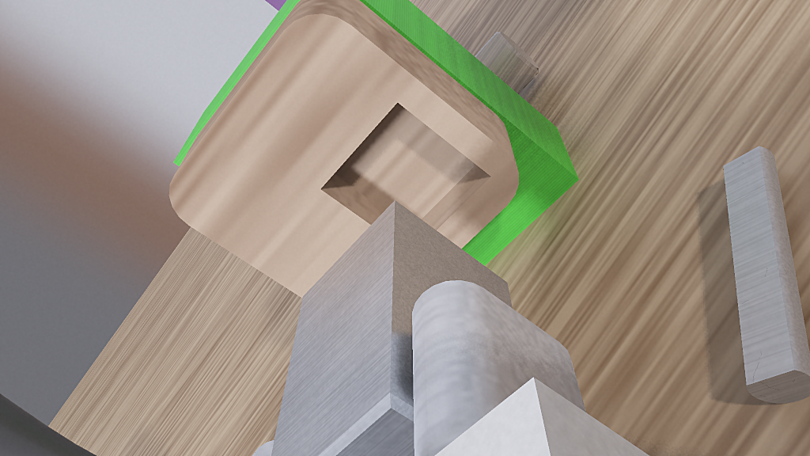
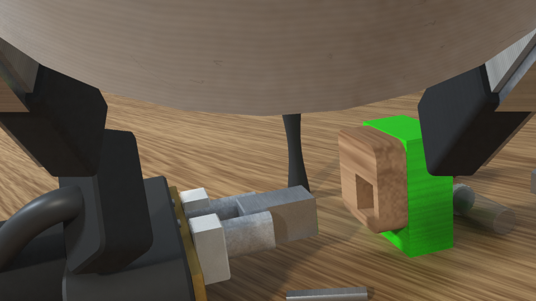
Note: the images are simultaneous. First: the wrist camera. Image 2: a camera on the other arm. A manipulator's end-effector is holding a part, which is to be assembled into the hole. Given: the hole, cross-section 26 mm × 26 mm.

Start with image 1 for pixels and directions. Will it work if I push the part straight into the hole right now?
Yes. It's lined up and straight, so guide it straight in.
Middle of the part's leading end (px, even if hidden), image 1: [404, 286]
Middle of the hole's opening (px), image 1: [405, 182]
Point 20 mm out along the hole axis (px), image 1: [404, 232]
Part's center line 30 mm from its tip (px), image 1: [403, 414]
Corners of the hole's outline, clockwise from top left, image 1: [397, 102], [491, 176], [412, 254], [320, 189]
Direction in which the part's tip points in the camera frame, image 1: [0.00, -0.53, 0.85]
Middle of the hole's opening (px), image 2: [364, 197]
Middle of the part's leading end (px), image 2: [310, 209]
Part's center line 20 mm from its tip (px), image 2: [280, 215]
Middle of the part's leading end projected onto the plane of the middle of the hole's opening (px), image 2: [364, 197]
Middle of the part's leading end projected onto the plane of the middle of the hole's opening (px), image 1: [405, 184]
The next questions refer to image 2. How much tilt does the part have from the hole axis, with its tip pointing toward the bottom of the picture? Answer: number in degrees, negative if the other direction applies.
-0.1
